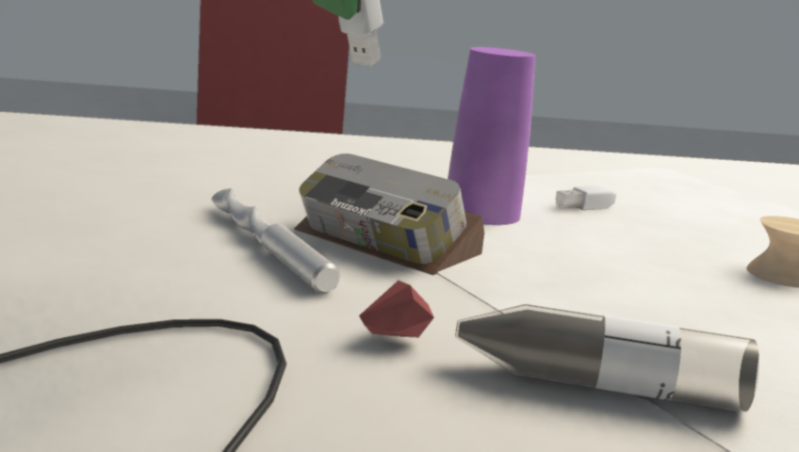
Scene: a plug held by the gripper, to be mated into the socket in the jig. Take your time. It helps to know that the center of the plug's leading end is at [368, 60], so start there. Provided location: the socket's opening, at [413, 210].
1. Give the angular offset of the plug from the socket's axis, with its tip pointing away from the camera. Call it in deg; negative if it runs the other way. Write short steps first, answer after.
Tip at [368, 60]
10 mm back along its center line: [363, 33]
If it were straight, that would be at [362, 35]
The difference has a component of 1.3 px farther from the camera
At about 1.36 px/mm, that's 1.3 / 1.36 = 1.0 mm
Its back end leans asin(1.0 / 10) = 6° that way, so its tip points closer to the camera
Answer: -6

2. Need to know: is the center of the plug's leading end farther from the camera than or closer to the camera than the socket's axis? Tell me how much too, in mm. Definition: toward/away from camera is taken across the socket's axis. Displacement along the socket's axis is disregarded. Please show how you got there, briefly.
Tip at [368, 60], socket at [413, 210]
Gap along the axis ≈ 70.0 mm
Pushed straight in, it lands at [405, 215]
Its miss has a component of 2.6 px closer to the camera
Scale that way ≈ 1.57 px/mm
Offset = 2.6 / 1.57 = 1.7 mm
Answer: 1.7 mm closer

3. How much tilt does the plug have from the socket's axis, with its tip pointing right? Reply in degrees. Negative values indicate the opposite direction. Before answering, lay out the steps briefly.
Tip at [368, 60]
10 mm back along its center line: [363, 33]
If it were straight, that would be at [362, 35]
The difference has a component of 1.4 px right
At about 2.95 px/mm, that's 1.4 / 2.95 = 0.5 mm
Its back end leans asin(0.5 / 10) = 3° that way, so its tip points left
Answer: -3
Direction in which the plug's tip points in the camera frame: [0.15, 0.82, 0.55]
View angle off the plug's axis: 67°
